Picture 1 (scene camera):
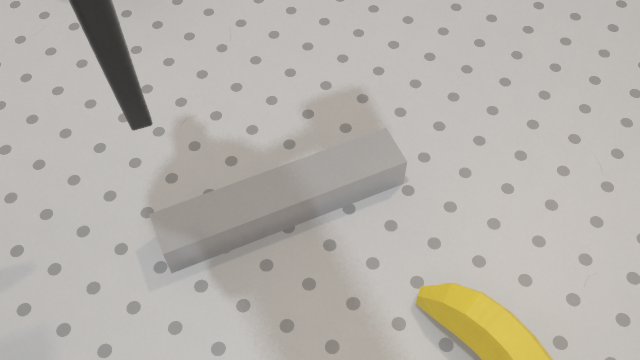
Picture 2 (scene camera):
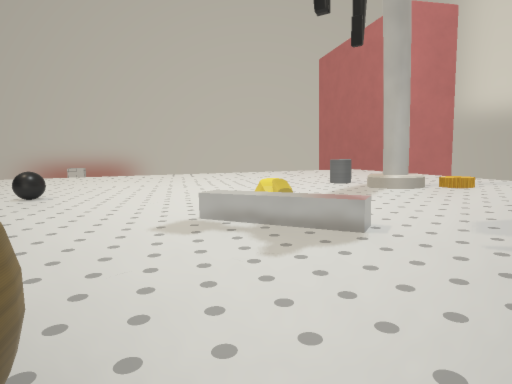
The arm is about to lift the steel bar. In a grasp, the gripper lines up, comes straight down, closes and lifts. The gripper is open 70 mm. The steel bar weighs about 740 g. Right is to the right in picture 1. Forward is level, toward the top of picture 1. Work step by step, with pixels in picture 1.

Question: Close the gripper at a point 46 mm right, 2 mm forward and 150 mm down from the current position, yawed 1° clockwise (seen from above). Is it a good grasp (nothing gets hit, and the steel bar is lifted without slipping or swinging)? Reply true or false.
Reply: Open fingertips: (248, 180) and (281, 276)
Their height above the table: -10 mm
Way in: a finger hits the table at (274, 274).
Answer: false
